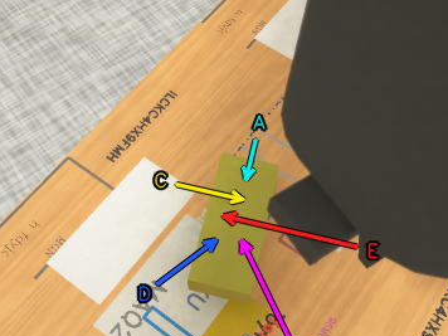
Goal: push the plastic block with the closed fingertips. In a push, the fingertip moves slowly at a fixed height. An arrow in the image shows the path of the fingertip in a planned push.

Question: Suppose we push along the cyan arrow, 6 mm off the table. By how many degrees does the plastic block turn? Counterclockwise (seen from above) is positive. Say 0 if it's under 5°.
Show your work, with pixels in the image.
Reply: The push goes from [255, 140] to [246, 178].
In the image, it goes mostly down.
The center of mass is at [234, 225].
The push's line passes through the center of mass.
Pushing down, through the center of mass, slides it with almost no turn.
Answer: 0
